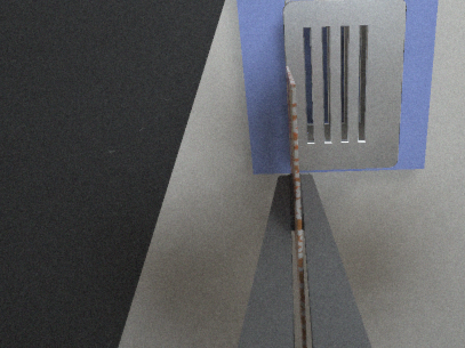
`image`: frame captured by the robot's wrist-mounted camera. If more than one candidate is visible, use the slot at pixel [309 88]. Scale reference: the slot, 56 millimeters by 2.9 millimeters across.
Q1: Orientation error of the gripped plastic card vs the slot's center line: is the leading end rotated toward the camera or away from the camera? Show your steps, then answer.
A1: Leading end at [289, 131]
50 mm back along its center line: [293, 167]
If it were straight, that would be at [285, 213]
The difference has a component of 41.7 px toward the camera
At about 2.86 px/mm, that's 41.7 / 2.86 = 14.6 mm
Its tail end leans asin(14.6 / 50) = 17° that way, so its leading end points away from the camera
Final answer: away
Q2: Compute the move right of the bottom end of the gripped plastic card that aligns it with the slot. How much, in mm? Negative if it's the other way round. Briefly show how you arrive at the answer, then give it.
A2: Leading end at [289, 131], slot at [309, 88]
Gap along the axis ≈ 19.8 mm
Pushed straight in, it lands at [291, 110]
Its miss has a component of 17.9 px left
Scale that way ≈ 2.19 px/mm
Offset = 17.9 / 2.19 = 8.2 mm
Final answer: 8.2
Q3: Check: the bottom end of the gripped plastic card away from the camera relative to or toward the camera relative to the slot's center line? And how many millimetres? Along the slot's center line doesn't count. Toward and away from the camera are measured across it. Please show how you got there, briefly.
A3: Leading end at [289, 131], slot at [309, 88]
Gap along the axis ≈ 19.8 mm
Pushed straight in, it lands at [291, 110]
Its miss has a component of 21.8 px away from the camera
Scale that way ≈ 2.0 px/mm
Offset = 21.8 / 2.0 = 10.9 mm
Final answer: 10.9 mm away
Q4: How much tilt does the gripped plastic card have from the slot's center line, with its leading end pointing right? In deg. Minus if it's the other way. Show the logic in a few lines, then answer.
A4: Leading end at [289, 131]
50 mm back along its center line: [293, 167]
If it were straight, that would be at [285, 213]
The difference has a component of 8.2 px right
At about 3.44 px/mm, that's 8.2 / 3.44 = 2.4 mm
Its tail end leans asin(2.4 / 50) = 3° that way, so its leading end points left
Final answer: -3
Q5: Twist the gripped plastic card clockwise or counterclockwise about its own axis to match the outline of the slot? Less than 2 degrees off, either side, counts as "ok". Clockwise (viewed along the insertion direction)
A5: ok
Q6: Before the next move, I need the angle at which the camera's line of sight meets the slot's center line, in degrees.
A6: 23
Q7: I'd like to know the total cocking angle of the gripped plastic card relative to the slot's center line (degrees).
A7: 17
